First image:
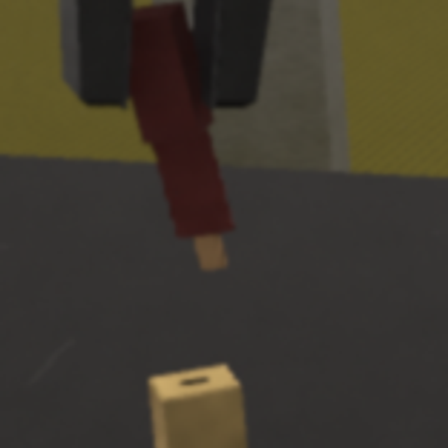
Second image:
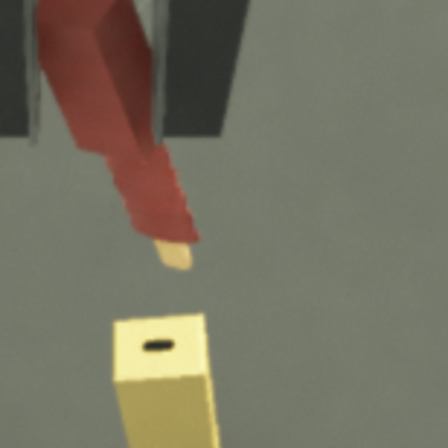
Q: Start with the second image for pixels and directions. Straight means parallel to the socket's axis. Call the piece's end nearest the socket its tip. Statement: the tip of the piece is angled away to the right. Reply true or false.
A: true
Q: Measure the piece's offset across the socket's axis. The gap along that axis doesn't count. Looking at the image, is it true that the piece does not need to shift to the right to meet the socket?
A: Yes
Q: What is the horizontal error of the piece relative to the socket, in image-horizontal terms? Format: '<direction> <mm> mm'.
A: right 3.6 mm
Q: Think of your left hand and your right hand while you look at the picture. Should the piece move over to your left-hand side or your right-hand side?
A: It should move over to the left-hand side.
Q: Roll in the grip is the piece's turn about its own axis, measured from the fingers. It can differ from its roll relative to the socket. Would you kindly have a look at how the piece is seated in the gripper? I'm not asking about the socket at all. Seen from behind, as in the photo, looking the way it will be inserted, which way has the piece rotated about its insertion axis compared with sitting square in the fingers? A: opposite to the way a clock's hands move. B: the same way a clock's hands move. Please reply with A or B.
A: B
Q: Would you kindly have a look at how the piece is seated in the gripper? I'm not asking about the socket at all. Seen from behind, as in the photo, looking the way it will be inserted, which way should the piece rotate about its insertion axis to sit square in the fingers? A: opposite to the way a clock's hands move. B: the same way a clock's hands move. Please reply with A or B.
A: A
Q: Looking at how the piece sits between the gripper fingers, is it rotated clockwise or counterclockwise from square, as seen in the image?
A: Clockwise
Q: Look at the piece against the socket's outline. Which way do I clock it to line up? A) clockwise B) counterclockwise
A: B
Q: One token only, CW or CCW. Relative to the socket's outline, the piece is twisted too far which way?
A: CW
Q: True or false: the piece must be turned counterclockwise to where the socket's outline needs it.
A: True
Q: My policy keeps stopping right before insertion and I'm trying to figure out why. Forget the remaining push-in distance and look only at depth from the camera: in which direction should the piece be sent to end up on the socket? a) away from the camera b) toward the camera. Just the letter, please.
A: a
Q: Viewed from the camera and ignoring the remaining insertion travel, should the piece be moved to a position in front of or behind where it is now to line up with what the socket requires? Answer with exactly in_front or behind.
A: behind
